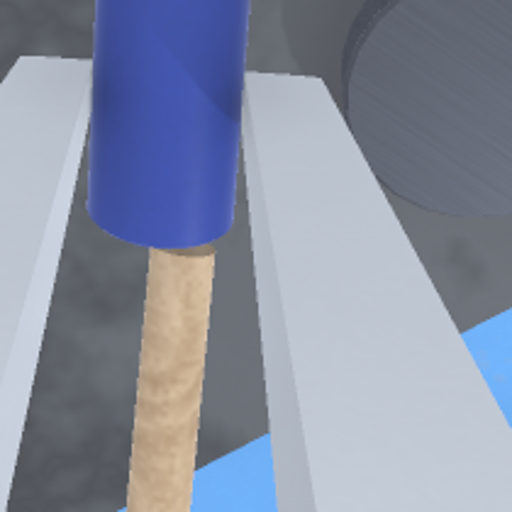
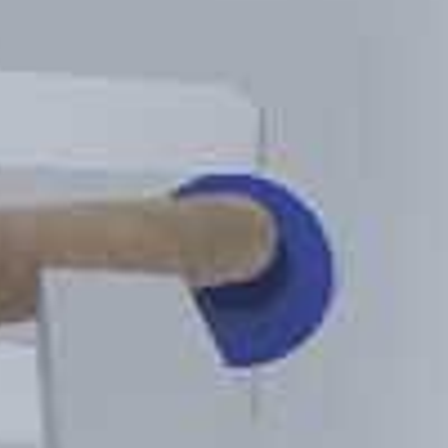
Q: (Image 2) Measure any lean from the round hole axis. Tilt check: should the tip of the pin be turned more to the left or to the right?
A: left
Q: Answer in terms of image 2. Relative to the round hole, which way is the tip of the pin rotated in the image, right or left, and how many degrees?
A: Right, 12 degrees
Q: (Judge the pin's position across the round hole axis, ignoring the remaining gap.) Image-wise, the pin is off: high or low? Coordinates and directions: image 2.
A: High
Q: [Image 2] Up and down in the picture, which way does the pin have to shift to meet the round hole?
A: Down
